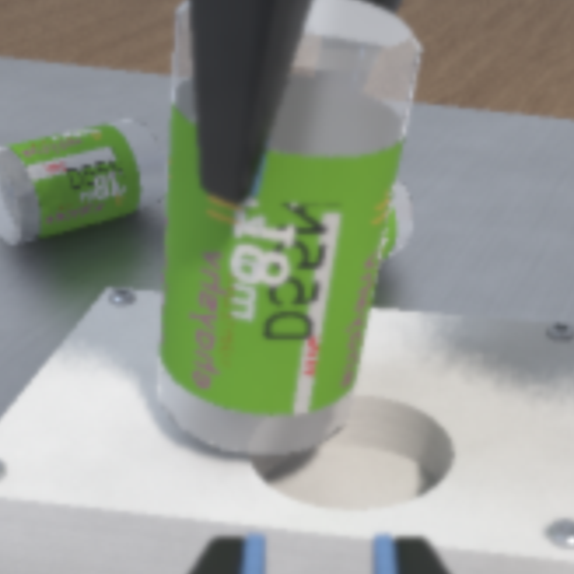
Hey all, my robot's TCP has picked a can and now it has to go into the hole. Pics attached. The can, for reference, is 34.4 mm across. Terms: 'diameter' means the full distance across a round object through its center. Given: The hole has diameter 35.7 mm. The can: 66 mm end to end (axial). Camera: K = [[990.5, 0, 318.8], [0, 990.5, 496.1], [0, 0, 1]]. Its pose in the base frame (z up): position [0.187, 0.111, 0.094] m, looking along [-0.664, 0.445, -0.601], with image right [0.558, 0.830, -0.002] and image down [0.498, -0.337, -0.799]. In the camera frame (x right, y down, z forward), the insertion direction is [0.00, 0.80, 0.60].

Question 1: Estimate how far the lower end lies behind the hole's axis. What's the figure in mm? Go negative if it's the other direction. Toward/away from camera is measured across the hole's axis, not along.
10.4
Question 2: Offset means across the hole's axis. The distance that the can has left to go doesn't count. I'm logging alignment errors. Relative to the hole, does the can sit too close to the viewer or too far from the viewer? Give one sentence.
It sits too far from the viewer.
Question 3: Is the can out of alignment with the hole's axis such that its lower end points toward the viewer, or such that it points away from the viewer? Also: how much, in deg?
2.8 degrees away
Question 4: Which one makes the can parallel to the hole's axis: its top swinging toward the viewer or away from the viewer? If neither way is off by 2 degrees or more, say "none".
away
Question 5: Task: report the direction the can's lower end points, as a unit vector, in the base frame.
[-0.12, -0.09, -0.99]
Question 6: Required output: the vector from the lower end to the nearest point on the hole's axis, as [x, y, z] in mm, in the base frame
[17.9, 8.7, 0.0]
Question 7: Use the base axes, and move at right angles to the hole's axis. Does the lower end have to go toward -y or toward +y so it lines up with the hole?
+y
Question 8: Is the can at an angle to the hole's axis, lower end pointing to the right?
no
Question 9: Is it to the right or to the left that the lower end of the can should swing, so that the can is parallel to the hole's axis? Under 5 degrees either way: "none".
right
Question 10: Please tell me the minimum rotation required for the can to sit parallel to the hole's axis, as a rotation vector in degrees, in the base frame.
[5, -7, 0]
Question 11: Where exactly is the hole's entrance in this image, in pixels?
(351, 447)
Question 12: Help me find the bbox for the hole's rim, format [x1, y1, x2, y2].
[248, 394, 454, 510]
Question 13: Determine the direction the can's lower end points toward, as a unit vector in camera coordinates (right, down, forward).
[-0.14, 0.76, 0.63]
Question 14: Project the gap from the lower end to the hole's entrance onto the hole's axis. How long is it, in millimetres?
2.7 mm
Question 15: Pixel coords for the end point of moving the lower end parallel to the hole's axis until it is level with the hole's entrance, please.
(254, 416)
